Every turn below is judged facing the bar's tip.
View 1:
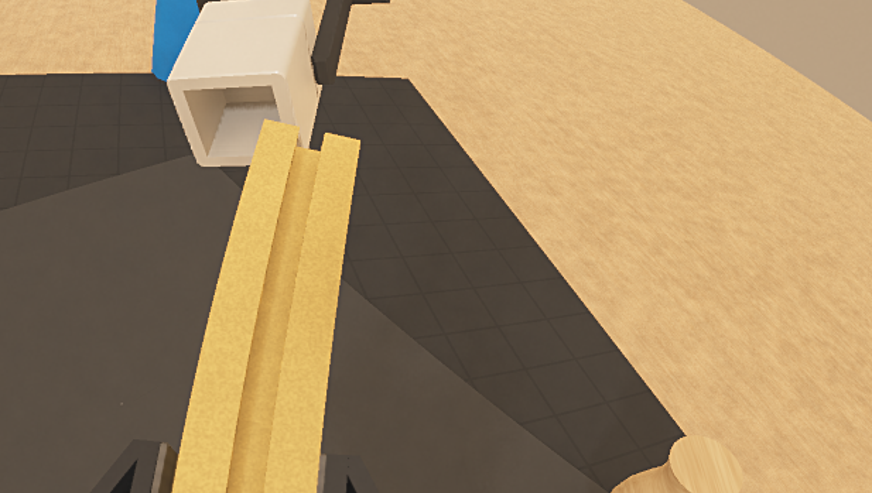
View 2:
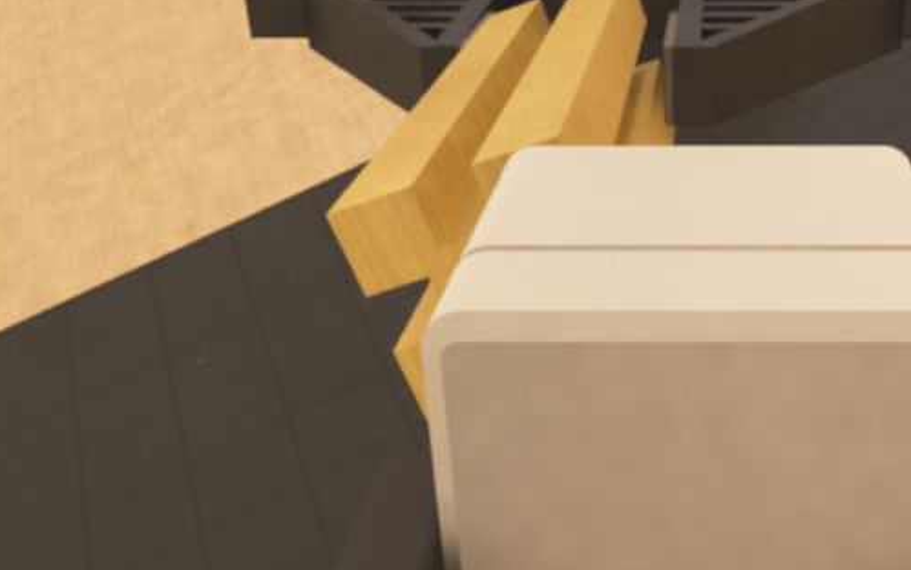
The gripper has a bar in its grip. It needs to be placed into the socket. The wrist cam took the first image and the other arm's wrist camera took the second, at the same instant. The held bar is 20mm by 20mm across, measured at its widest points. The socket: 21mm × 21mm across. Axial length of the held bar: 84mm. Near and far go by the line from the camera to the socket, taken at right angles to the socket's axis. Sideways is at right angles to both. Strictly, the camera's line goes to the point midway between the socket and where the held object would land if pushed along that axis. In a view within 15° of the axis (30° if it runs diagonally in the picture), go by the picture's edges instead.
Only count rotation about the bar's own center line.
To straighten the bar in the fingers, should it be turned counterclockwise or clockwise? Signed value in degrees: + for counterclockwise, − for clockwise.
-19
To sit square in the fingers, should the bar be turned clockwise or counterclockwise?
clockwise
